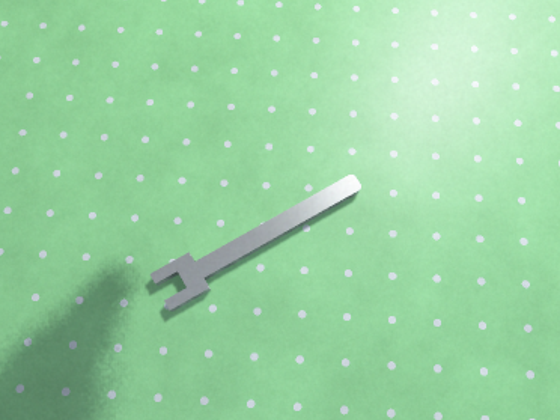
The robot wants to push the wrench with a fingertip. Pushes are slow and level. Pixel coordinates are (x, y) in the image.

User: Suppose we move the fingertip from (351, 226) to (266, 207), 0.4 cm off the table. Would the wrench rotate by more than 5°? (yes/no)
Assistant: yes

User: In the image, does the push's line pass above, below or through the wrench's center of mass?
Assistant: Above it

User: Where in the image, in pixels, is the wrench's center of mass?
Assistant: (252, 241)

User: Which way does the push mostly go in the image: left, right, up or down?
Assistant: left
